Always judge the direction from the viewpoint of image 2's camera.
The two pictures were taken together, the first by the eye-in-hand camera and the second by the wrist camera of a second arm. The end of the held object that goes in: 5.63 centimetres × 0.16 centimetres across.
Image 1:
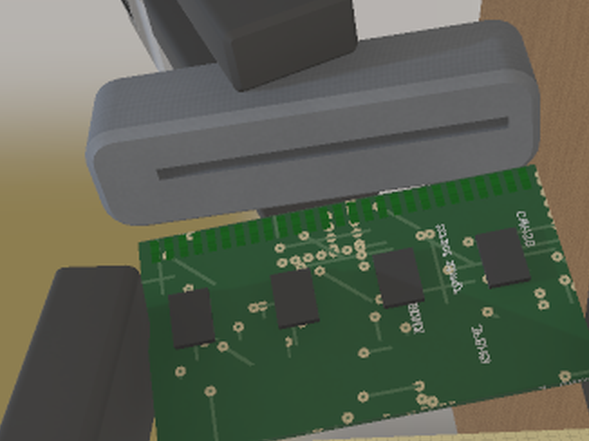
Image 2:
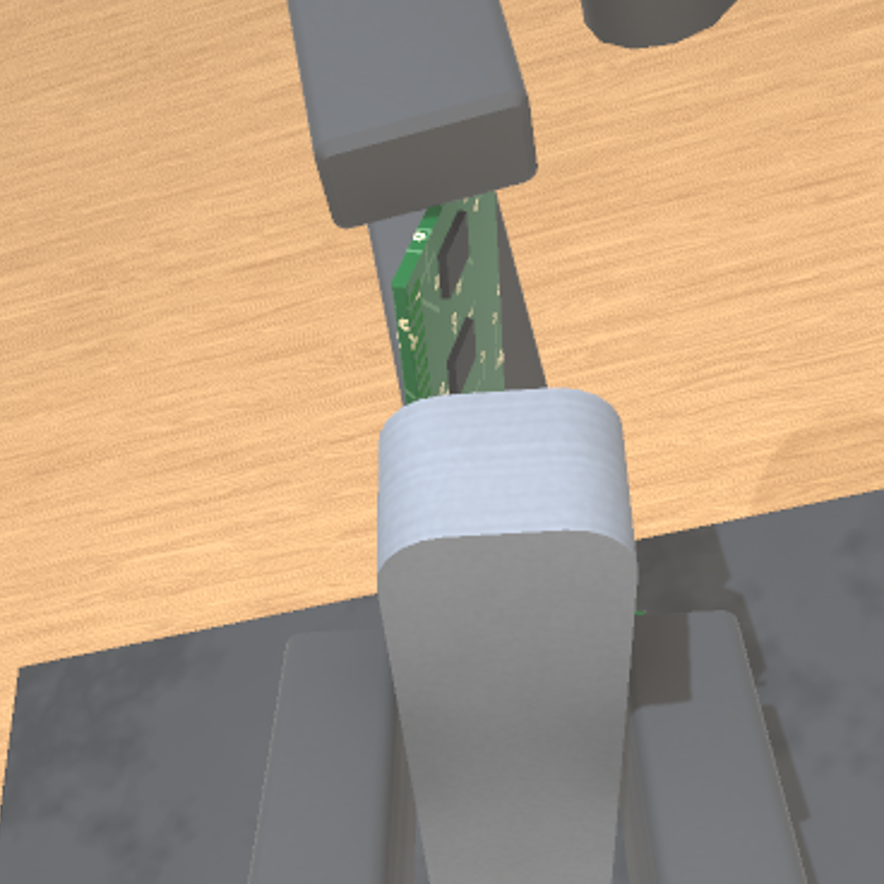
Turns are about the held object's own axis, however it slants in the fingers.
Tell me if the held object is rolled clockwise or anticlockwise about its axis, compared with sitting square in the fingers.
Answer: Clockwise
